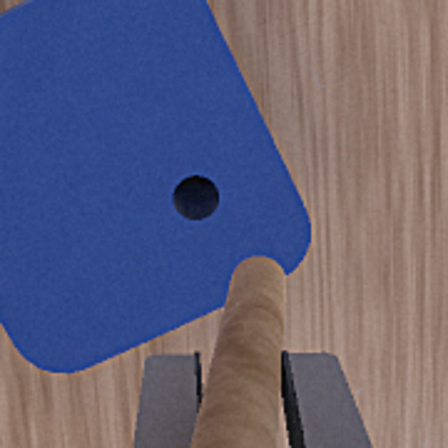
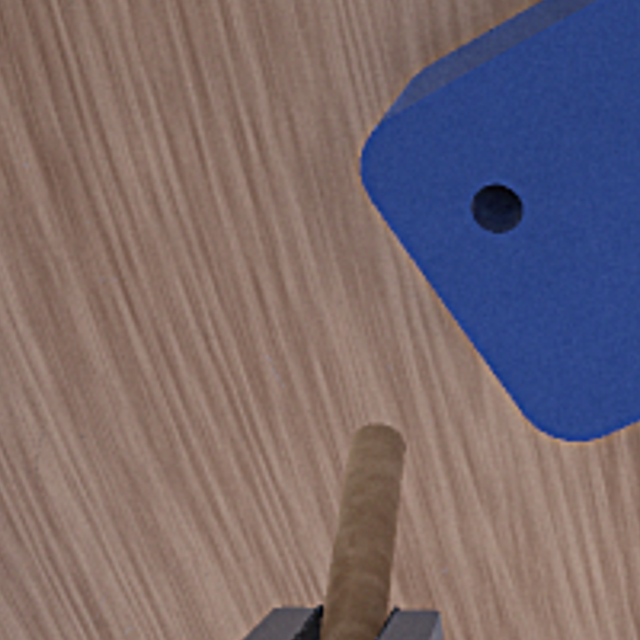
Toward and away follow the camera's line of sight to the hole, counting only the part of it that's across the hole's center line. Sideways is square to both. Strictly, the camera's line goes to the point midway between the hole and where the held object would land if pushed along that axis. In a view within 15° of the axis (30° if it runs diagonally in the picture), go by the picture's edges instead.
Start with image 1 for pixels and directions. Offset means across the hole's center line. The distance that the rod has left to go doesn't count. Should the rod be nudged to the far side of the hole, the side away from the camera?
Yes
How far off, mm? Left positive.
-7.7 mm
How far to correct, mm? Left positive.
7.7 mm
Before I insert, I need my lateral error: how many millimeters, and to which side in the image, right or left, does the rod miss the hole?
7.7 mm, right
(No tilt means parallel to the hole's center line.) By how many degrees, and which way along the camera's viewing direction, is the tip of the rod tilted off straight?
6° away from the camera
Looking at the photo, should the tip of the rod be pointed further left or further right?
It should be pointed further left.
